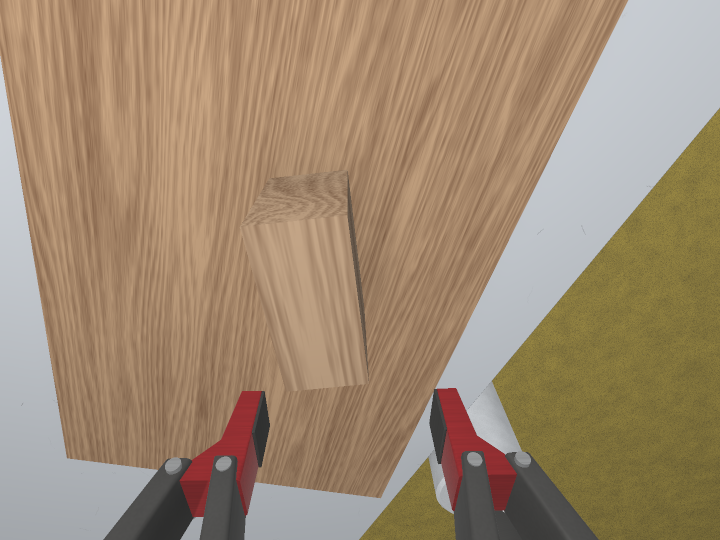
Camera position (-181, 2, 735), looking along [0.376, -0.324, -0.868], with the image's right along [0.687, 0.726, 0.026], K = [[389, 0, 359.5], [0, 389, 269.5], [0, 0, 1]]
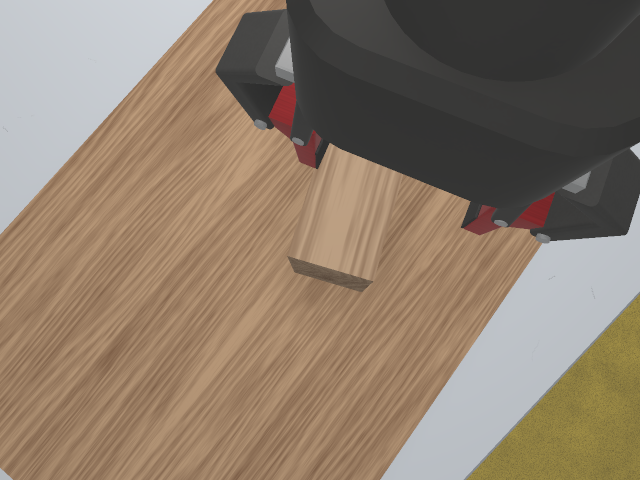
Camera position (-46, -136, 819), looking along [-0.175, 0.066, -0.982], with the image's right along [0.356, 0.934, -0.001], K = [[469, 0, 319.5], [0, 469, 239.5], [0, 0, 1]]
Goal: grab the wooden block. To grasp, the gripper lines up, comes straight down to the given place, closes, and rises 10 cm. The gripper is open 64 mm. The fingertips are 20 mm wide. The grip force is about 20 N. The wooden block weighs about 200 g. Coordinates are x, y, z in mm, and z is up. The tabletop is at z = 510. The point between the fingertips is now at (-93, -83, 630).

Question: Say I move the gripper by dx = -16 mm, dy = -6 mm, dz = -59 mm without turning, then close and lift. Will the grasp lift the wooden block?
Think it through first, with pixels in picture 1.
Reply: Open fingertips: (257, 305) and (381, 305)
Their height above the table: 60 mm
Way in: clear.
The fingers overlap it by 11 mm from their tips.
Width at the pads: 48 mm
Once gripped, the pads press on it about 5° from head-on.
Weight: about 200 g
Center of mass: (317, 277), 2 mm horizontally from the middle of where it's gripped
The pads can hold that.
Answer: Yes

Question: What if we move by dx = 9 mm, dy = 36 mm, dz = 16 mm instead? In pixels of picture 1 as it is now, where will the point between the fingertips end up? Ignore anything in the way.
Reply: (446, 408)

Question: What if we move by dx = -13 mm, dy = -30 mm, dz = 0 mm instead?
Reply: (273, 427)
